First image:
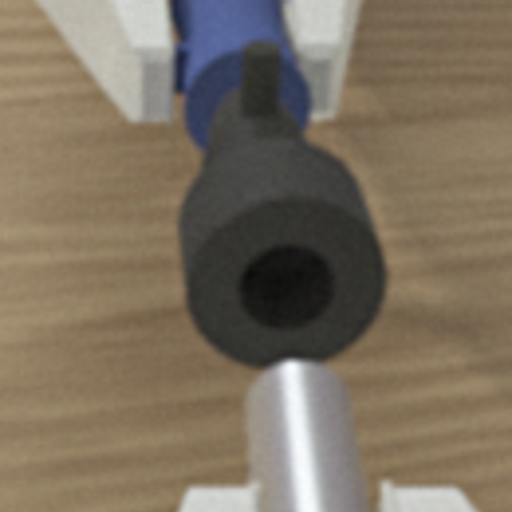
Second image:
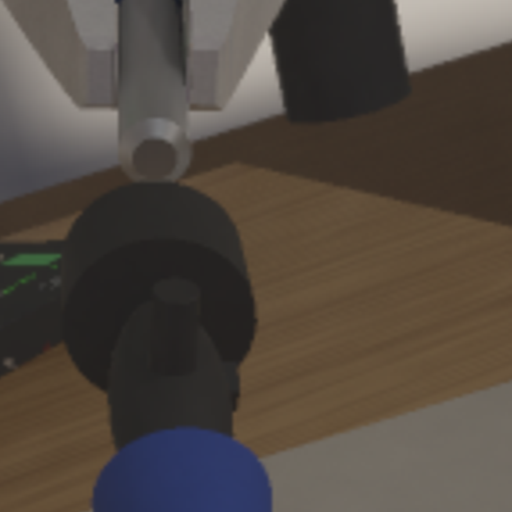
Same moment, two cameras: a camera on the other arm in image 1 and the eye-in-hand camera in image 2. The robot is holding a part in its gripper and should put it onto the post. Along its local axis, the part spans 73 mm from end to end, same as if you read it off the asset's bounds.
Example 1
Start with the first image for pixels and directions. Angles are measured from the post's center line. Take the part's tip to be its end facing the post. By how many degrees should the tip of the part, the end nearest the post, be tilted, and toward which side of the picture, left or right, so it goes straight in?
3° to the left
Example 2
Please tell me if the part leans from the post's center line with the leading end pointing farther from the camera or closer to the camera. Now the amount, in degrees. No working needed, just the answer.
Closer, 1°
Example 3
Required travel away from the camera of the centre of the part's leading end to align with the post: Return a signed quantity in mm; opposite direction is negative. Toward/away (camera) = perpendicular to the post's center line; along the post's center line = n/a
-2
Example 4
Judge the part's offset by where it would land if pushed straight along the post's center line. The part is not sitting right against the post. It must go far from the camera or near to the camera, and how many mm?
Near to the camera, by 2 mm.
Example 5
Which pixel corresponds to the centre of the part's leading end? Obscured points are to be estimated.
(286, 287)
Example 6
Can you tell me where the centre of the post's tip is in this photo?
(296, 393)
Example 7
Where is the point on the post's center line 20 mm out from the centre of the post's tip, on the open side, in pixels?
(280, 268)
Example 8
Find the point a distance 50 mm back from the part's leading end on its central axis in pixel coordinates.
(240, 74)
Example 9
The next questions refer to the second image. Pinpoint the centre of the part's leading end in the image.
(151, 261)
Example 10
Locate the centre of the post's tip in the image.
(154, 158)
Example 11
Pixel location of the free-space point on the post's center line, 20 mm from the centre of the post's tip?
(158, 239)
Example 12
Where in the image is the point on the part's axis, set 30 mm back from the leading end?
(172, 429)
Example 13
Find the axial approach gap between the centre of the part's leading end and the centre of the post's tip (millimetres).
20 mm
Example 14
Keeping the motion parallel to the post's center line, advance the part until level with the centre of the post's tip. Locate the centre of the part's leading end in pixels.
(148, 177)
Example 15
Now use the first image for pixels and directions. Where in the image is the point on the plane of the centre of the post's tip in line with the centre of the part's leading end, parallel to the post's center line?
(303, 417)
